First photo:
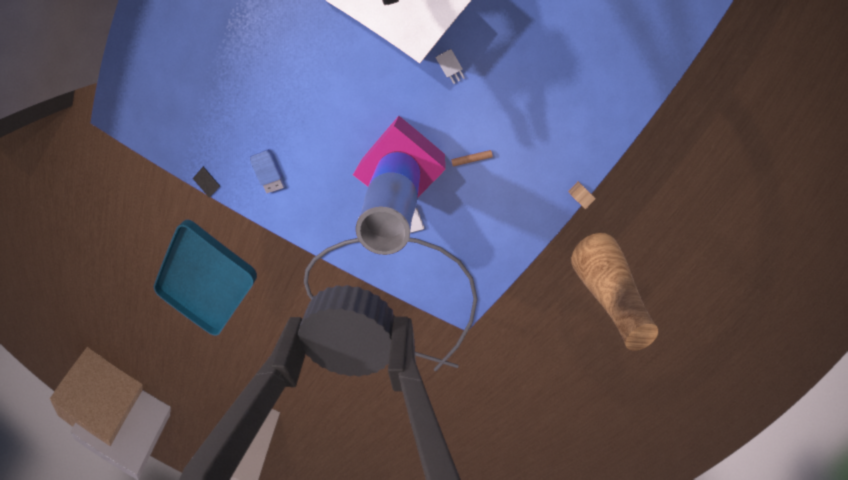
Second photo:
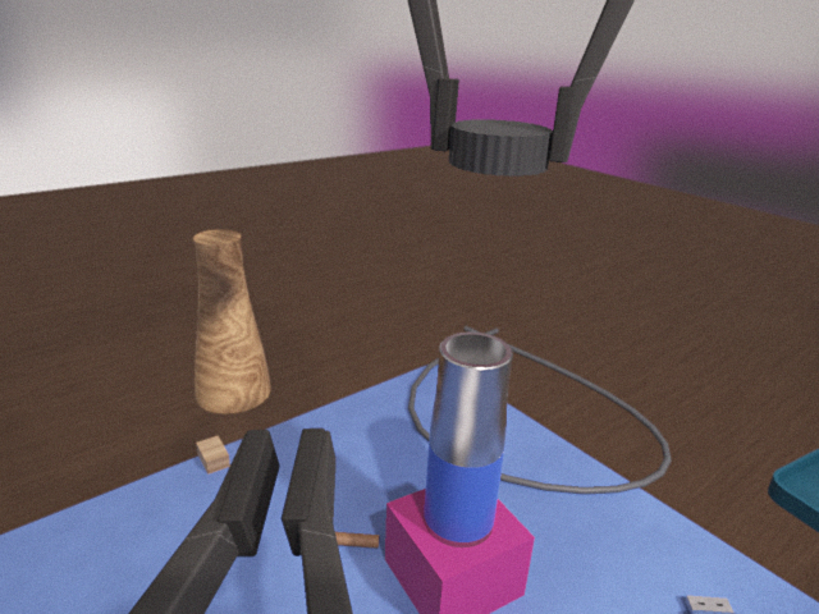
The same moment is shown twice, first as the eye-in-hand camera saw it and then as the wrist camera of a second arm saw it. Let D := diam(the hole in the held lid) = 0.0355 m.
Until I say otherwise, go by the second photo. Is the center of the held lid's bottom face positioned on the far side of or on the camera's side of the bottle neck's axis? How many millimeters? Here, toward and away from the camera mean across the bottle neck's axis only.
Camera's side, 6.2 mm

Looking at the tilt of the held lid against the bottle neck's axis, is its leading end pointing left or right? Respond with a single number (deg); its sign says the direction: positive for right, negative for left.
0
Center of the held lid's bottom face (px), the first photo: (351, 321)
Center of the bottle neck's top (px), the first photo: (382, 232)
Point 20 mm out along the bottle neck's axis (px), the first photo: (378, 248)
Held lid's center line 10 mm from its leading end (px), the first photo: (347, 337)
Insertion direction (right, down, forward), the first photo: [0.03, -0.51, 0.86]
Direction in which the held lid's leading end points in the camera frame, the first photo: [0.03, -0.51, 0.86]
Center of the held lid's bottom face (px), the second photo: (497, 164)
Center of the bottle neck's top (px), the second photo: (476, 348)
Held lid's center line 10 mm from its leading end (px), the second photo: (500, 138)
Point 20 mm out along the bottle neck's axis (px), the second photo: (479, 311)
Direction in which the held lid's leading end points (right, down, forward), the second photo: [-0.04, 0.90, 0.43]
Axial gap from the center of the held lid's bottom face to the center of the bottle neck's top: 89.3 mm
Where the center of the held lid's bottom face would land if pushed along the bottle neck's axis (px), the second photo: (477, 355)
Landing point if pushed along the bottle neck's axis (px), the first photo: (378, 223)

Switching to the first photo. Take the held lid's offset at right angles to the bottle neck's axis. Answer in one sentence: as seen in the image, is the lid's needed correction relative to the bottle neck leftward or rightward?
Its needed correction is rightward.

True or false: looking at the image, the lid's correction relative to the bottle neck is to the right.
True
